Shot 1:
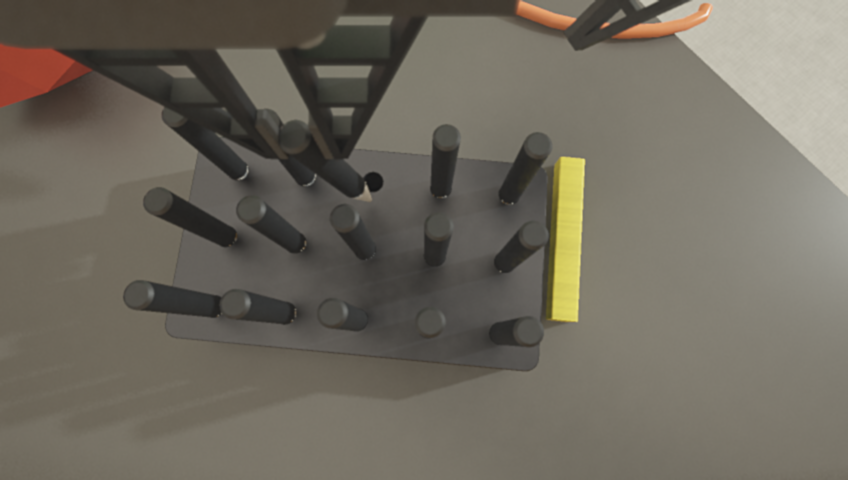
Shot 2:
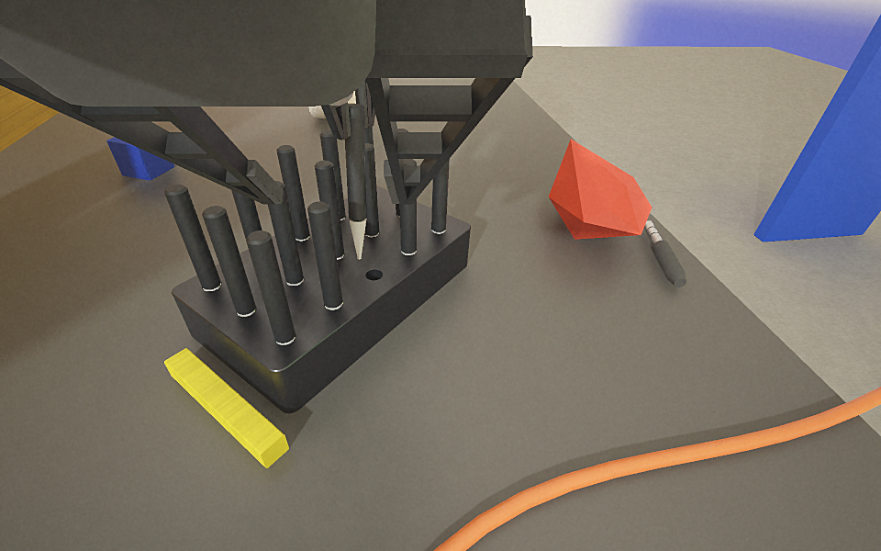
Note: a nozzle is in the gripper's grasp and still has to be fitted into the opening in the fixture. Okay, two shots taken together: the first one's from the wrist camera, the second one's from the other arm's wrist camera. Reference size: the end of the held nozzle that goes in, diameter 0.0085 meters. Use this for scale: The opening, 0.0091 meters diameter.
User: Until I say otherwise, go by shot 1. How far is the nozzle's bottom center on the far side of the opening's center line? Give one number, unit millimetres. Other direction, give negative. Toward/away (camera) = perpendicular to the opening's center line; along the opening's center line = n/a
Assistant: -8.7
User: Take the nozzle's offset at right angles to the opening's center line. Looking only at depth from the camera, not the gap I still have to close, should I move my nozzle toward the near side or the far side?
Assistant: Toward the far side.
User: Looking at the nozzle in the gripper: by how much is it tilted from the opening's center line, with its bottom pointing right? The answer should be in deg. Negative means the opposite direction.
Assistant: 9
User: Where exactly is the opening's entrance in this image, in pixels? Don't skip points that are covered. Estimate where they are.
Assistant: (372, 182)
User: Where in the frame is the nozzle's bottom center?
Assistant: (369, 199)
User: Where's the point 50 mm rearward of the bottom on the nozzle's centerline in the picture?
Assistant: (327, 164)
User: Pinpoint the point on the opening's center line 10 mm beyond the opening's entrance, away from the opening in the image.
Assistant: (370, 174)
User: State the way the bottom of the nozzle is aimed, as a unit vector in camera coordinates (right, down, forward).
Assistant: [0.15, 0.13, 0.98]
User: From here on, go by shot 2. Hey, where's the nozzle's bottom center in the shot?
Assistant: (359, 258)
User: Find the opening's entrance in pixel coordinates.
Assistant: (374, 274)
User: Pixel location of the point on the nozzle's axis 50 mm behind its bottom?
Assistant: (355, 163)
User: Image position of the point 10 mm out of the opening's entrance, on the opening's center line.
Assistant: (373, 259)
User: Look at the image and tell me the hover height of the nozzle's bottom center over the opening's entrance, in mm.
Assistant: 6.6 mm
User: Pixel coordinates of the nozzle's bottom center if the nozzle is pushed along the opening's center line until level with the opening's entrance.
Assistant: (360, 268)
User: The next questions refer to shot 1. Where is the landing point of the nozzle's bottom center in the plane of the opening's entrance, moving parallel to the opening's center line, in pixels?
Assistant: (371, 204)
